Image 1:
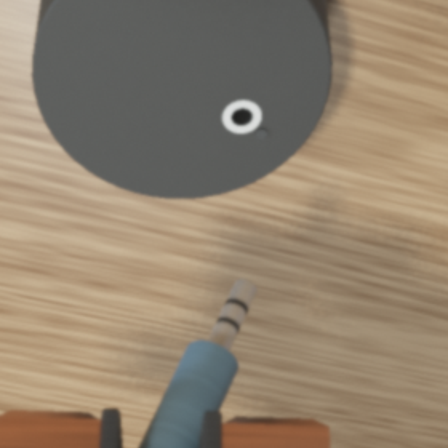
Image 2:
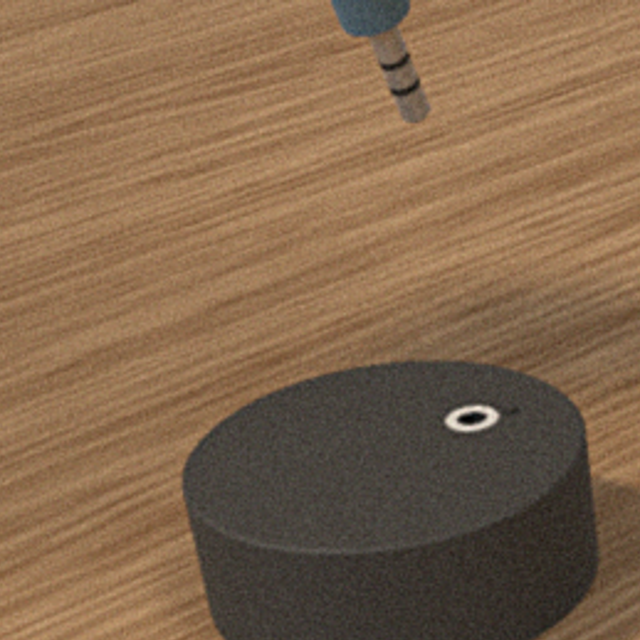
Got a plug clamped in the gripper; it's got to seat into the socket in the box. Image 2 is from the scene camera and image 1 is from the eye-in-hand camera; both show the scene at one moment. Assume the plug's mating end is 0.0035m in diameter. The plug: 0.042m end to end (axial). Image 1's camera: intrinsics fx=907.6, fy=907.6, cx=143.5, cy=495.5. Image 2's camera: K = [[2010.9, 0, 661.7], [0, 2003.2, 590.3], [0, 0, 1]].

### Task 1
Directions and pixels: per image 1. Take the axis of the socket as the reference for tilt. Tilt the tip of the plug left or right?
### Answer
Left

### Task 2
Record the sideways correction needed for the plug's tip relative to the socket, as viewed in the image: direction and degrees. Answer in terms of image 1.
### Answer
Left, 21°

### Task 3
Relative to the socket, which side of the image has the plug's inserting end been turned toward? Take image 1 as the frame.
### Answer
Right

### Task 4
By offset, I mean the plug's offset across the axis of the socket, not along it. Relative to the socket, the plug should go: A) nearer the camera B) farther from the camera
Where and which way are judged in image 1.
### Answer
B

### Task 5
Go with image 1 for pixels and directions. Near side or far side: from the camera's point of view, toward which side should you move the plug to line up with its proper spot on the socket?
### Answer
Far side
